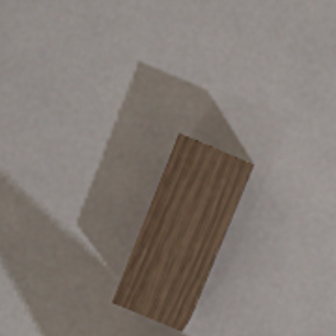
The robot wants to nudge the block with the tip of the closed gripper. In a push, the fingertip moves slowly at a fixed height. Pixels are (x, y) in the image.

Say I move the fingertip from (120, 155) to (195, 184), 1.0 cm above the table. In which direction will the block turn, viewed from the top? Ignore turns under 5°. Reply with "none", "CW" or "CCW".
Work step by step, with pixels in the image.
In the image, it goes mostly right.
The center of mass is at (185, 231).
The push's line passes above the center of mass.
Pushing right, above the center of mass, turns it clockwise.
Answer: CW
